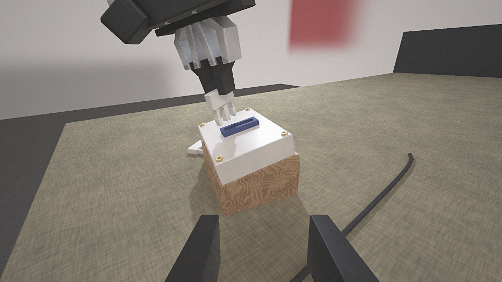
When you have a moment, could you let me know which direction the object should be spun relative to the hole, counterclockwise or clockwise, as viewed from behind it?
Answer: Clockwise
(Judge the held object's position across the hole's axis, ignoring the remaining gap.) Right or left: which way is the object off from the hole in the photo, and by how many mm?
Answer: Left, 11.1 mm
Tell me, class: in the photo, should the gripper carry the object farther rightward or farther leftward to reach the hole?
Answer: It should carry it farther rightward.
